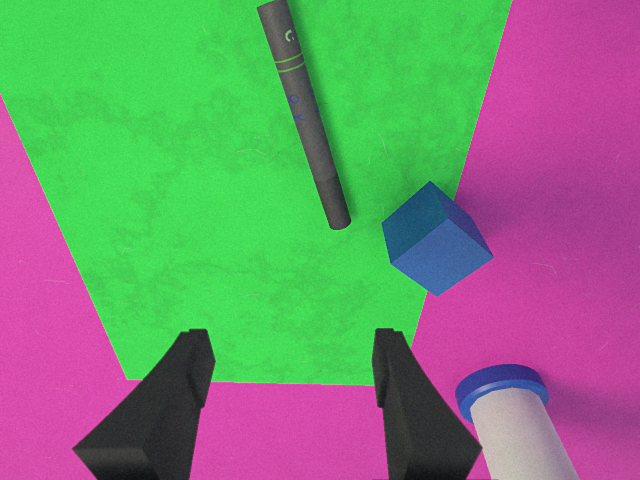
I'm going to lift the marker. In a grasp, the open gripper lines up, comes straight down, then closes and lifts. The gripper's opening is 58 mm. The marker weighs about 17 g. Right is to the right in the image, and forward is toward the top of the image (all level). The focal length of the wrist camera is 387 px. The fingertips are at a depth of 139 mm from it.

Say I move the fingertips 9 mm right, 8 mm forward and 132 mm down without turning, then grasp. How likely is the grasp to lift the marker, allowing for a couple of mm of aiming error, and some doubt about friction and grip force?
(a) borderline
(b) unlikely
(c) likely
b

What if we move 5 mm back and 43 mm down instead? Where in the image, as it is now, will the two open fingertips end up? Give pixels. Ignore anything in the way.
[234, 275] and [361, 274]

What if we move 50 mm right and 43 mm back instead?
[346, 409] and [482, 409]

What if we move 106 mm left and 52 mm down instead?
[9, 254] and [133, 254]

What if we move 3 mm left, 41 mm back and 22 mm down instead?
[231, 362] and [354, 362]
